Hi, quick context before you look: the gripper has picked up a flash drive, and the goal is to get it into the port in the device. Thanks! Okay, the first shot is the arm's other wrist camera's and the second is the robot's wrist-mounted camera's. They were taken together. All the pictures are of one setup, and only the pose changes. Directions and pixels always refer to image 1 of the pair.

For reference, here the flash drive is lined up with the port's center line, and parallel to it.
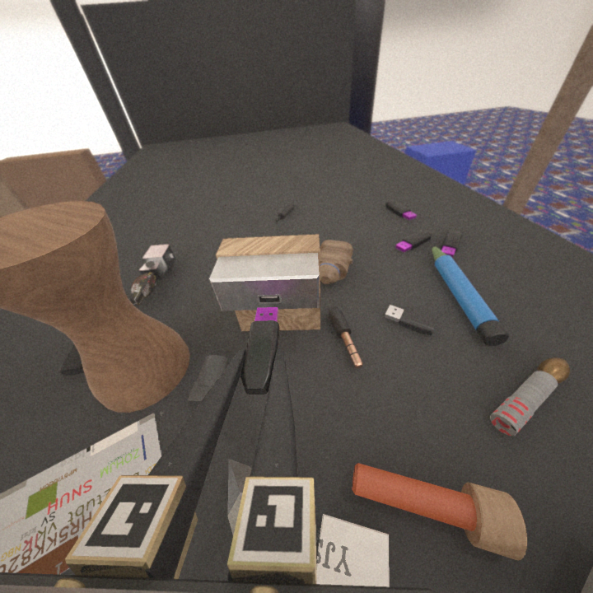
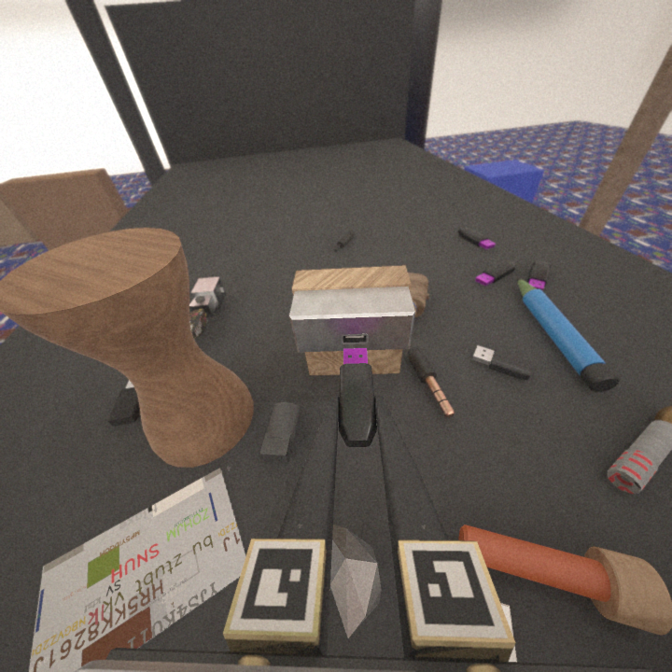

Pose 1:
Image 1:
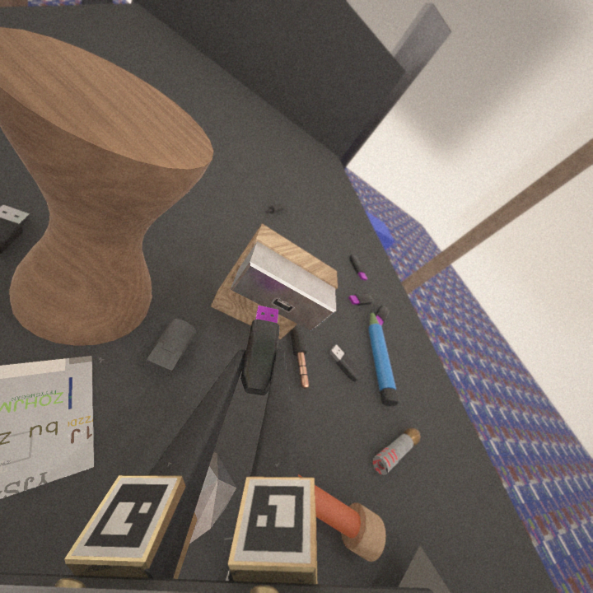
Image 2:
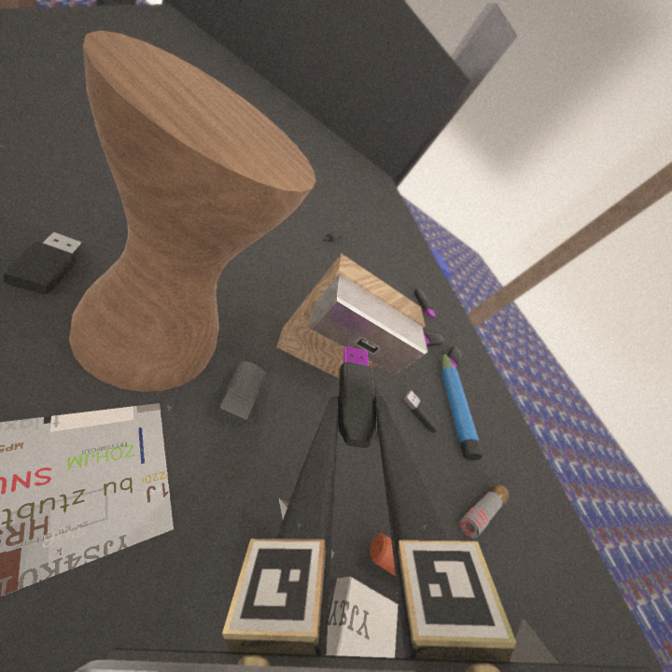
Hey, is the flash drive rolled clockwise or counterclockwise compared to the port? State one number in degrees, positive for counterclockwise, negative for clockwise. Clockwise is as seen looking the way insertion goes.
18
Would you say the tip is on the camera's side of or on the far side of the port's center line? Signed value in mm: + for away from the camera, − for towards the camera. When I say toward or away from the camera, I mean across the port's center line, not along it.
-7
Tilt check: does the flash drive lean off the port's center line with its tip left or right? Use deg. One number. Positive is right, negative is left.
-3

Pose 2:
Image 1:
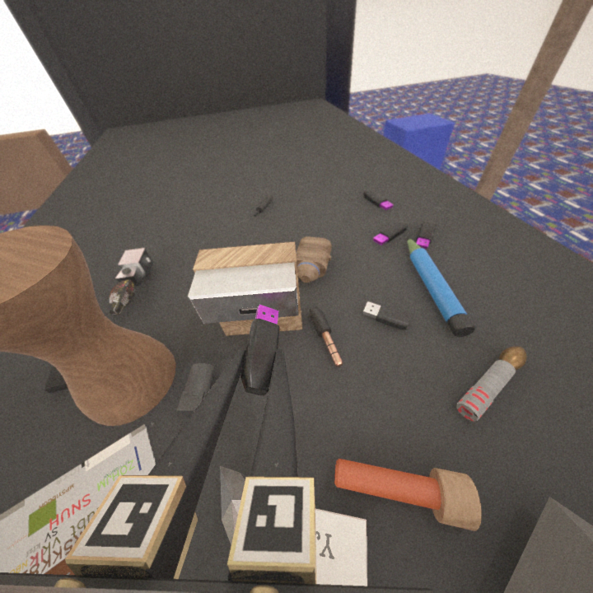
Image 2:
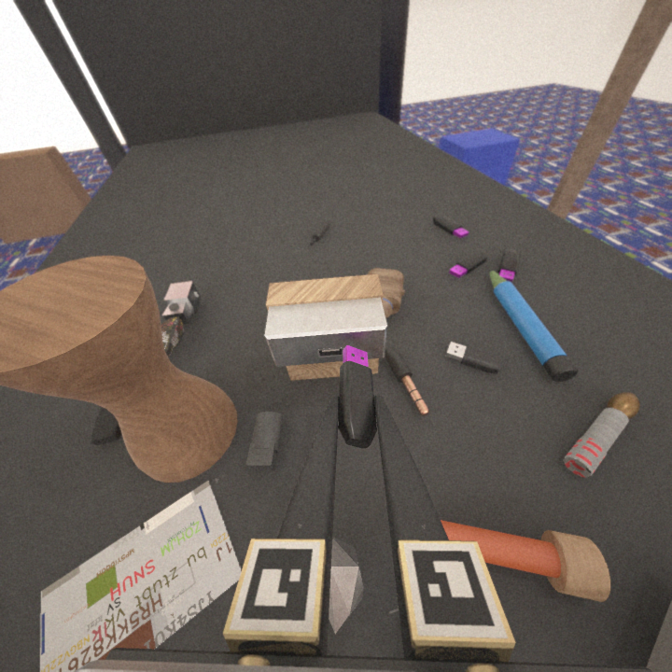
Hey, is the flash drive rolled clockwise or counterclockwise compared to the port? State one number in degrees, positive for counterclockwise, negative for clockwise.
-30
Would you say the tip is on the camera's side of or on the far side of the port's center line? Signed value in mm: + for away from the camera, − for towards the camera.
-11
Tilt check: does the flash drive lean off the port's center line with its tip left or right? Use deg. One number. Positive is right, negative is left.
5
